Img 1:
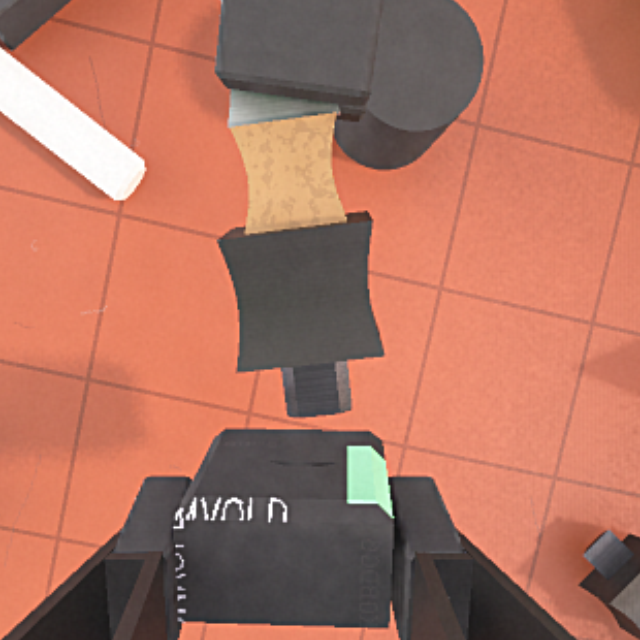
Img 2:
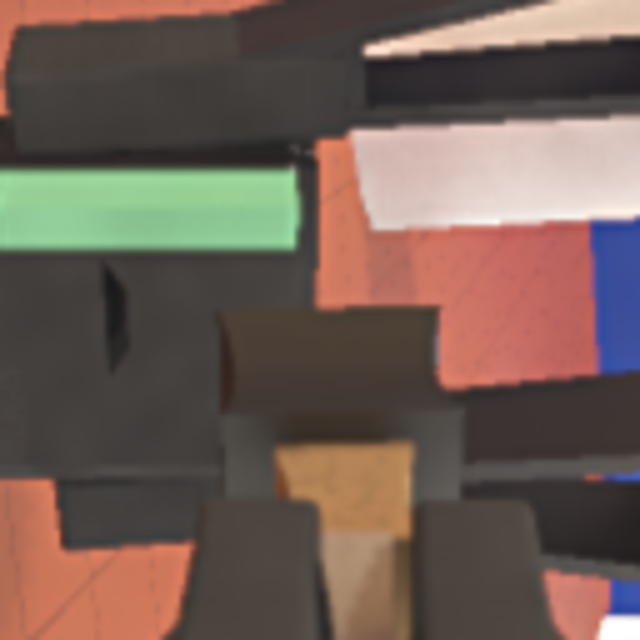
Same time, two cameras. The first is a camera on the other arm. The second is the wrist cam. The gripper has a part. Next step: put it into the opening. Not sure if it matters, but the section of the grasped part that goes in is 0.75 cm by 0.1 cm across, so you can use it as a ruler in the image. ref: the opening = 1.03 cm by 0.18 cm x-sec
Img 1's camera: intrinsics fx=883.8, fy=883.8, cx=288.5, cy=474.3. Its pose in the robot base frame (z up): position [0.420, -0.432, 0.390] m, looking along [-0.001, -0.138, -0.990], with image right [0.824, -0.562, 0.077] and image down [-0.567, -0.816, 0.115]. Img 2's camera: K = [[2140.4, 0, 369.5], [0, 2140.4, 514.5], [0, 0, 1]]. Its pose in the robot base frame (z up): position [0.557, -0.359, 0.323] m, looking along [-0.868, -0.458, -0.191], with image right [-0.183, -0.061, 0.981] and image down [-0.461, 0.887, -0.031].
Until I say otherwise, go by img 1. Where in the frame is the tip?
[319, 415]

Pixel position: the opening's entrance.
[303, 463]

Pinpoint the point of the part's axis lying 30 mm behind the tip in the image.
[286, 135]

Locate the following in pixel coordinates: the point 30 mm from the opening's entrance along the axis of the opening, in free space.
[305, 234]

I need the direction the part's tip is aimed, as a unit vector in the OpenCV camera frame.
[0.13, 0.93, 0.34]

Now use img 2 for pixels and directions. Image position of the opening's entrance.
[116, 320]

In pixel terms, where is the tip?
[322, 347]

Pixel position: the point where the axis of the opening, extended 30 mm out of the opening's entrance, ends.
[93, 498]

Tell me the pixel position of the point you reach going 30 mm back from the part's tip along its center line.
[352, 593]

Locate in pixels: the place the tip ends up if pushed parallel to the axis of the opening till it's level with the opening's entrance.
[317, 290]

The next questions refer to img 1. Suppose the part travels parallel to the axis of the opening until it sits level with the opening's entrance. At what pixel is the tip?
[318, 505]

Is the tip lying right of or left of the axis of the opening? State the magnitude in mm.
Right, 1.9 mm

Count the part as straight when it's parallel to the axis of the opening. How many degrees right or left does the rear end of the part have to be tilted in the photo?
7° right.

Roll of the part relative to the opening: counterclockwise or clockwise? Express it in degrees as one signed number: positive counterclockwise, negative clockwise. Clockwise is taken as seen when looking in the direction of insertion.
1

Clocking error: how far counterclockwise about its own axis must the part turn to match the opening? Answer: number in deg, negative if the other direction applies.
-1

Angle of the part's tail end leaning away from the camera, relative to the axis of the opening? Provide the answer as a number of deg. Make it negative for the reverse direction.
-1

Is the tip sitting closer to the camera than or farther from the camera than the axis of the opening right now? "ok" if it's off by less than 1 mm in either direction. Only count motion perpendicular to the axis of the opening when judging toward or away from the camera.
Closer

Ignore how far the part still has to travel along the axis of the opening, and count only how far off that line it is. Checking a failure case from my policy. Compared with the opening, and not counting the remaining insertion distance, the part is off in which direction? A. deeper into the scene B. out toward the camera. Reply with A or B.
B

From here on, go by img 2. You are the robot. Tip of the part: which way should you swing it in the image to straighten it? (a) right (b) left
a
